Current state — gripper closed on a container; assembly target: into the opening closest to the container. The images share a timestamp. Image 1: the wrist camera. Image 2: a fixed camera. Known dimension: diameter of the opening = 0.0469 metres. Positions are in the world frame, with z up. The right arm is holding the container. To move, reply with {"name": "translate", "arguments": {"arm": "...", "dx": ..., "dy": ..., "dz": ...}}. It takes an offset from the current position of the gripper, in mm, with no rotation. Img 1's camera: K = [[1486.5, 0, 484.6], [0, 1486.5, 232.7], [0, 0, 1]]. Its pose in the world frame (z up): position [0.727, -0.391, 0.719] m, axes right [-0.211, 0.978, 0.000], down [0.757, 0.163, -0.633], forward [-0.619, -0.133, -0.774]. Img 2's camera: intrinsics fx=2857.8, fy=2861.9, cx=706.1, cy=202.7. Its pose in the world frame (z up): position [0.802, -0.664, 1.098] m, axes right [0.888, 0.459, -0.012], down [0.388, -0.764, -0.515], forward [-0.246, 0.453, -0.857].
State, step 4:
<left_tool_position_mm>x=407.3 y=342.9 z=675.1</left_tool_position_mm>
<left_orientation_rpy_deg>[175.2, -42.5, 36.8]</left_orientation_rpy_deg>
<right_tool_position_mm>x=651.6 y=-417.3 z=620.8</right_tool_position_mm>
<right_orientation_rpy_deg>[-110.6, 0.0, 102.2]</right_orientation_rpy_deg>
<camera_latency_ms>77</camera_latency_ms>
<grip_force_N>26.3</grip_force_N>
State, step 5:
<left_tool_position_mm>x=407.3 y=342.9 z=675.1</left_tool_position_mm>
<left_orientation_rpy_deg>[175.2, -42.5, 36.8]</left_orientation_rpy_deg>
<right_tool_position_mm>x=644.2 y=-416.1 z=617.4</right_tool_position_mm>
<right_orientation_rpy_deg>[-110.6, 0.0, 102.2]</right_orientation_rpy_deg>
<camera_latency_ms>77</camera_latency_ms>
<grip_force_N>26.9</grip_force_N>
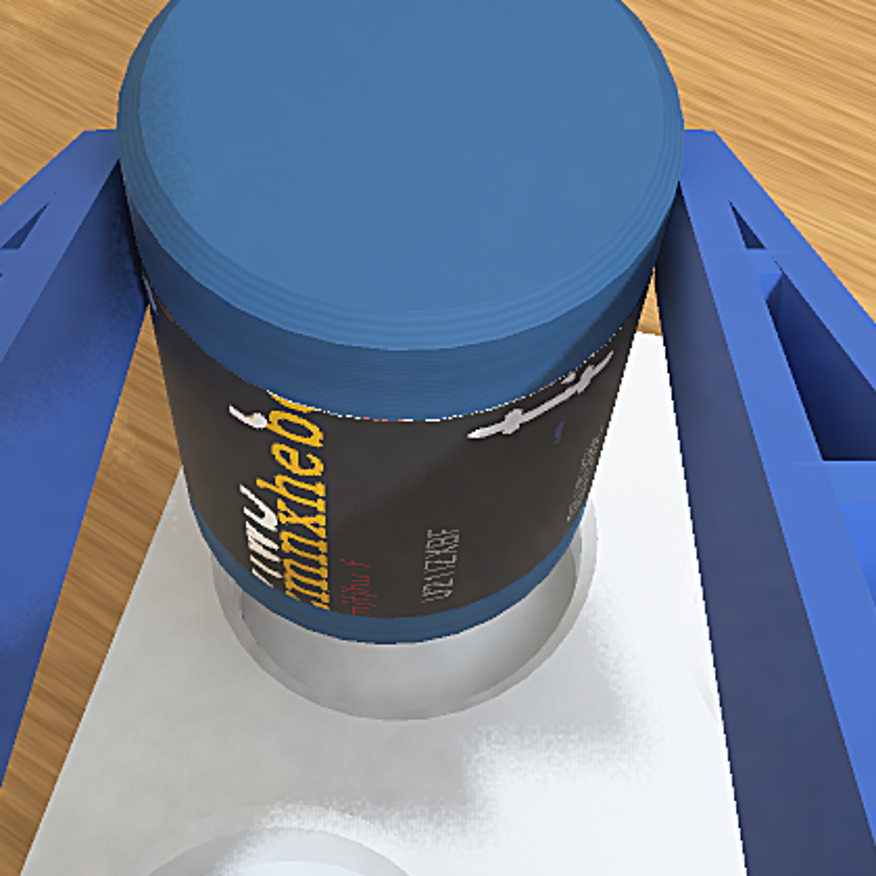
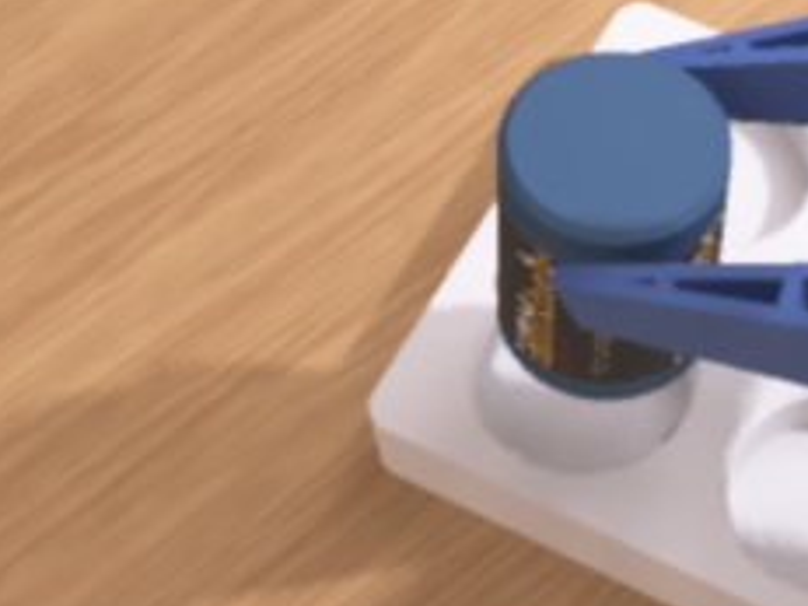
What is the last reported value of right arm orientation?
[-110.6, 0.0, 102.2]
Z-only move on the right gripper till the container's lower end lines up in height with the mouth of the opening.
{"name": "translate", "arguments": {"arm": "right", "dx": 0.0, "dy": 0.0, "dz": -29.9}}
